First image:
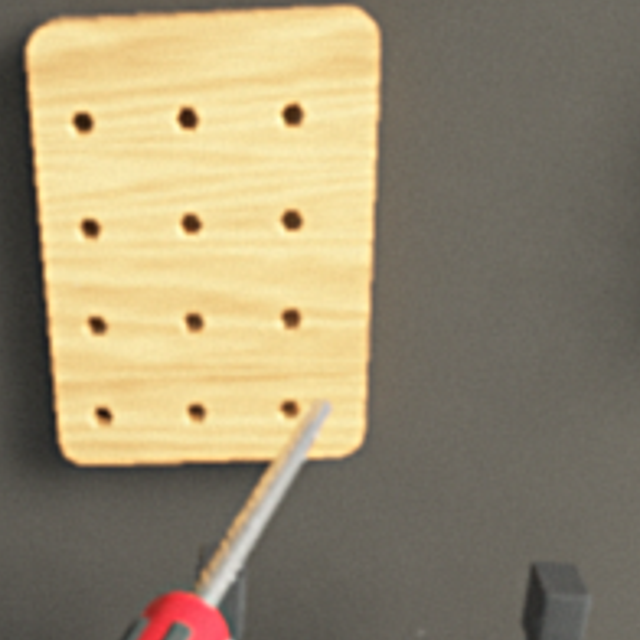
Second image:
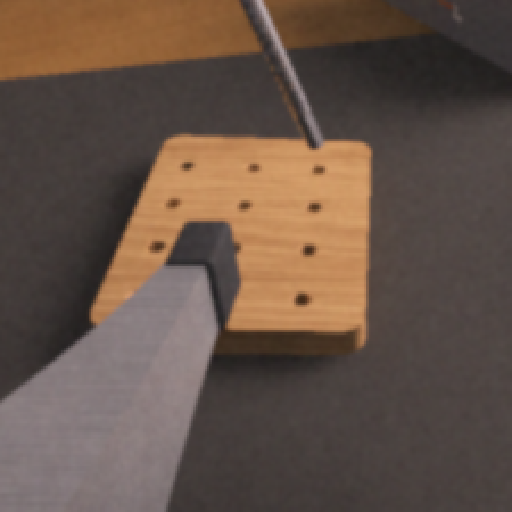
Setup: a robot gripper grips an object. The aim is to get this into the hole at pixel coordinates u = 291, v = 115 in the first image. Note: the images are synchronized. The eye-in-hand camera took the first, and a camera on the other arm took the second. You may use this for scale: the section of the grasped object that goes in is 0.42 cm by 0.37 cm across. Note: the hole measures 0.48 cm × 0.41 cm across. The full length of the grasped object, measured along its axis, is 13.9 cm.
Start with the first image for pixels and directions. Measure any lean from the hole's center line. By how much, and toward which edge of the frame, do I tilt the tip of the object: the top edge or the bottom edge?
4° toward the bottom edge
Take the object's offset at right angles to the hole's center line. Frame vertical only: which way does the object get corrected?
Toward the top
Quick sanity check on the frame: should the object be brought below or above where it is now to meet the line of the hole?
Above
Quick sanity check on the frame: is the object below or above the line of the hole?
Below
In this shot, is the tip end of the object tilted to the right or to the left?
It's tilted to the right.
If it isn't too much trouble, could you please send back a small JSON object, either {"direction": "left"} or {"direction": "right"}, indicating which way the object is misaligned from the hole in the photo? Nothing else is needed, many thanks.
{"direction": "right"}
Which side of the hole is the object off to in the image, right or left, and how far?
Right, 5.0 mm
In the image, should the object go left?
Yes
